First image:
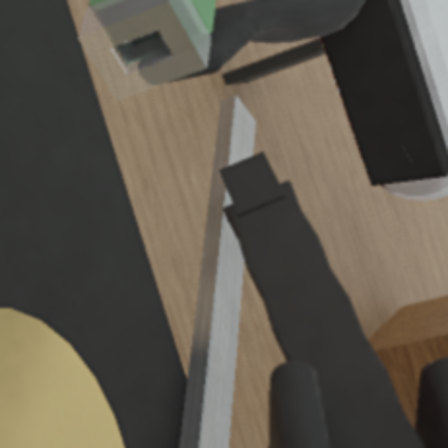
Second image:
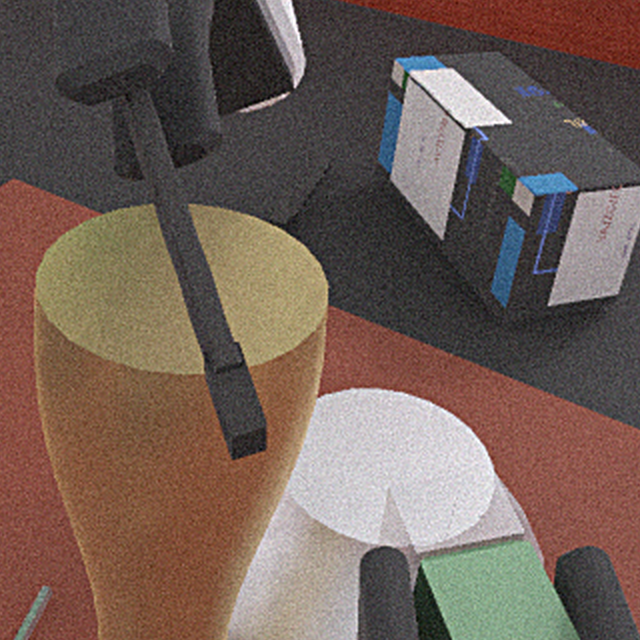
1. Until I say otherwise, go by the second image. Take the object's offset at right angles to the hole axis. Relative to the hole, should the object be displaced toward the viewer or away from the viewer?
Away from the viewer

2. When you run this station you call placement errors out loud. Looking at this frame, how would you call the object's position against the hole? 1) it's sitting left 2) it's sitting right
1

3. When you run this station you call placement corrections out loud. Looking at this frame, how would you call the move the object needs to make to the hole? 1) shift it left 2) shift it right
2

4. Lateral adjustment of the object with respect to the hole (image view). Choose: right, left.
Right

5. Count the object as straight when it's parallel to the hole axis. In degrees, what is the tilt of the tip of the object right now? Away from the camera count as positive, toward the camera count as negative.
+18°
